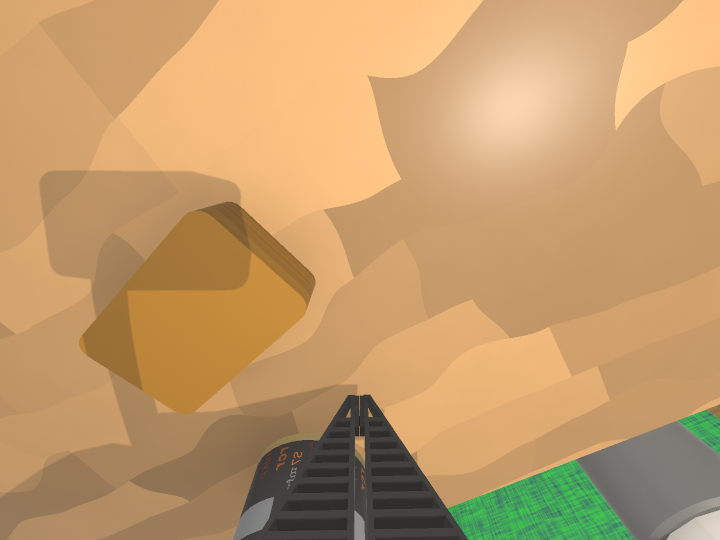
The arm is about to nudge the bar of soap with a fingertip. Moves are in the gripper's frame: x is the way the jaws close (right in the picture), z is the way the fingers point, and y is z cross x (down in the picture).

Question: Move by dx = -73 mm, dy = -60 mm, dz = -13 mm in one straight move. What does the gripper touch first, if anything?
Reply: The bar of soap
